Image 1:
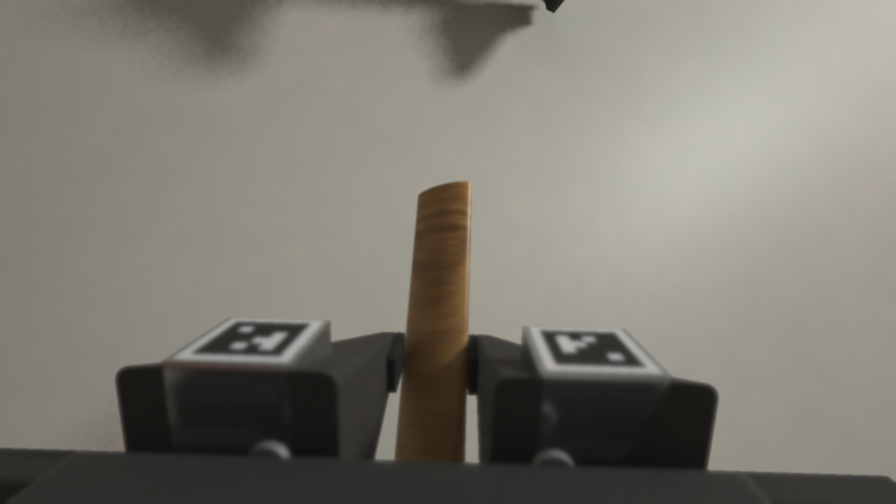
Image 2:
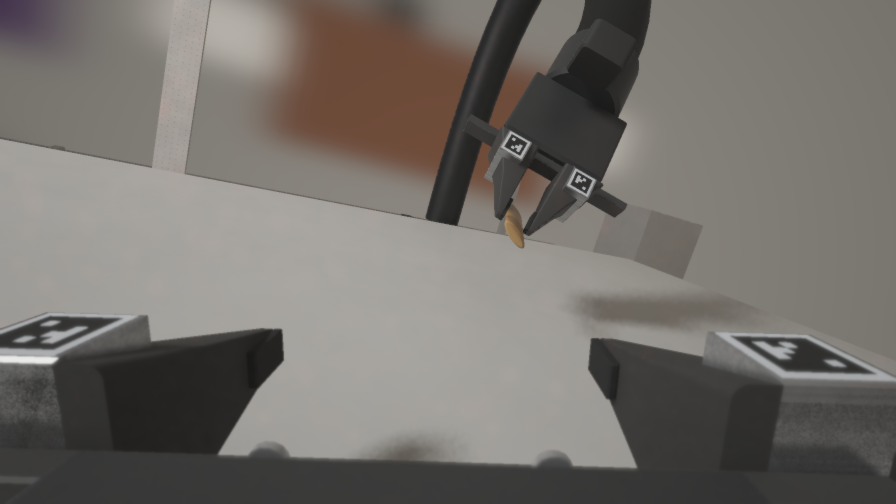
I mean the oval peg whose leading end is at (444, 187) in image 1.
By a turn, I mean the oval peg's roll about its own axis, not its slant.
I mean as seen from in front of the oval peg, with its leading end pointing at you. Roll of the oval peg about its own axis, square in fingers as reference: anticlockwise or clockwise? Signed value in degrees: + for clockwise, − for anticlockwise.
+27

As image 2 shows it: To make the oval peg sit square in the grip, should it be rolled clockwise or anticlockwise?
anticlockwise

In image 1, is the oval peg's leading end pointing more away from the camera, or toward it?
away
